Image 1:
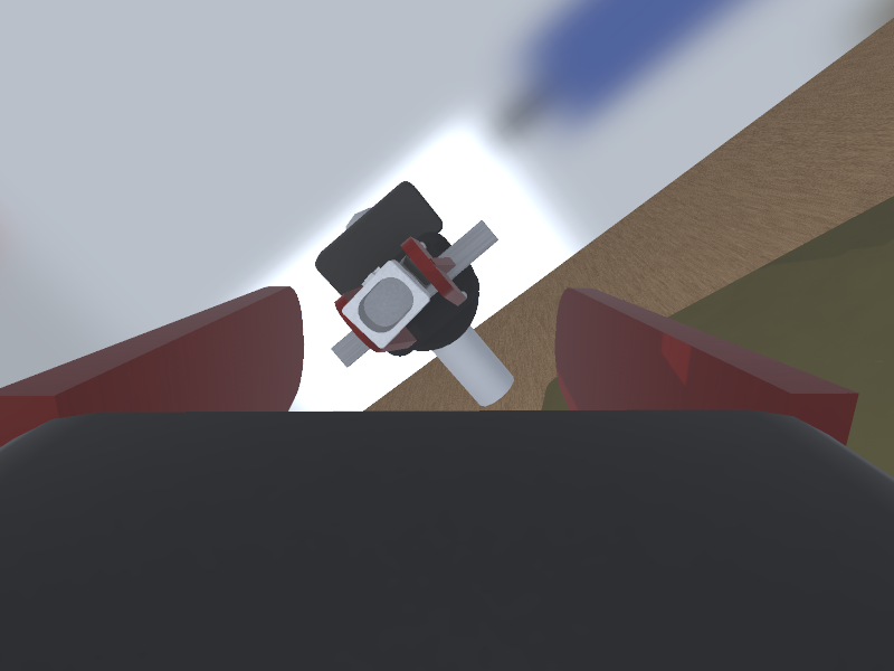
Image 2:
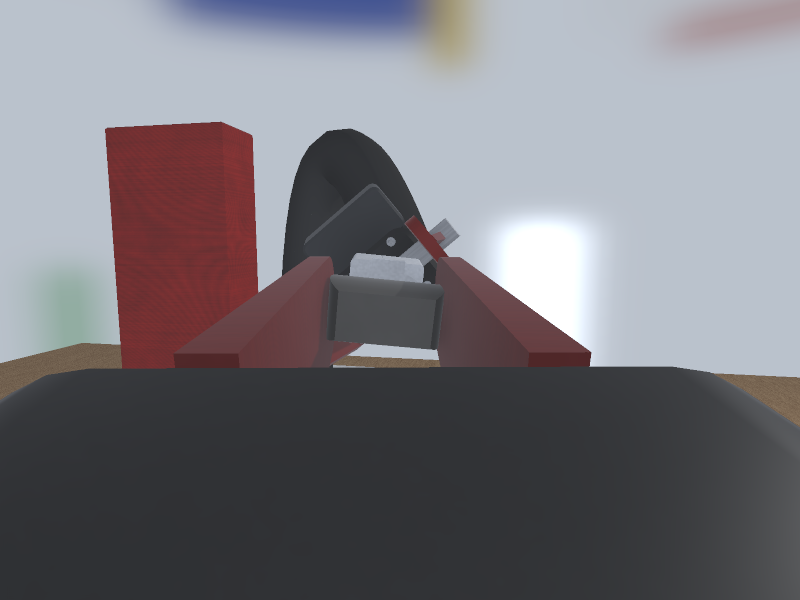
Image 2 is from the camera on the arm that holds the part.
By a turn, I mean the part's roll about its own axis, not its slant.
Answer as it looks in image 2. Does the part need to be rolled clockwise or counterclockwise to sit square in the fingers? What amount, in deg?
6 degrees counterclockwise
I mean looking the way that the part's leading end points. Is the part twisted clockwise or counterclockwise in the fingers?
Clockwise
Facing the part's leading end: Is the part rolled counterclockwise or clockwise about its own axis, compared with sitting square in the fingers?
Counterclockwise
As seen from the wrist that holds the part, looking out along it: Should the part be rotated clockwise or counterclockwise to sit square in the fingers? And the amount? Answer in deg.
6 degrees counterclockwise
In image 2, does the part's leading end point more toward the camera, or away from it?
Away
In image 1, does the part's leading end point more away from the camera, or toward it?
Toward
